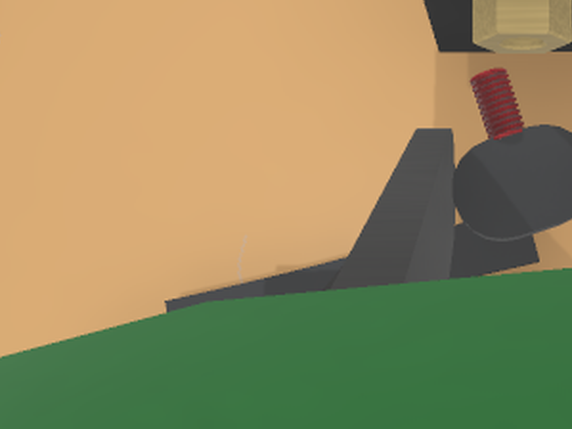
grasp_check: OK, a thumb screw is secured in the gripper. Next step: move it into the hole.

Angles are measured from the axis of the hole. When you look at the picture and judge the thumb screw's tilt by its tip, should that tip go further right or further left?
The tip should go further right.

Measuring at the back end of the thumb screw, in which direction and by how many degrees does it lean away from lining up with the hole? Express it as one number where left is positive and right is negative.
-17.2°

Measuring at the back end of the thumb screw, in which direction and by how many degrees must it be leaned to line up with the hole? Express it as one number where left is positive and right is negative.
+17.2°

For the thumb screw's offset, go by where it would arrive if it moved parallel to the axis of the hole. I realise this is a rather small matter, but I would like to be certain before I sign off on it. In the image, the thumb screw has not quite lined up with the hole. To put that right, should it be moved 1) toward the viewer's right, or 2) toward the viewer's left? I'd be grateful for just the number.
1

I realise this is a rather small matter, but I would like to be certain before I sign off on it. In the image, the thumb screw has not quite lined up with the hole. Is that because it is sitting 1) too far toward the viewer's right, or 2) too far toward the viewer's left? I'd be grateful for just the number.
2
